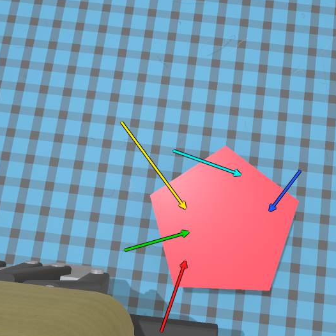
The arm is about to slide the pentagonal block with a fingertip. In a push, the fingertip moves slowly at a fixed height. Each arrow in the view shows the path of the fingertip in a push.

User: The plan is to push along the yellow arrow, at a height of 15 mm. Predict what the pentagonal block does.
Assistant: It slides, and turns counterclockwise by about 15° (seen from above).
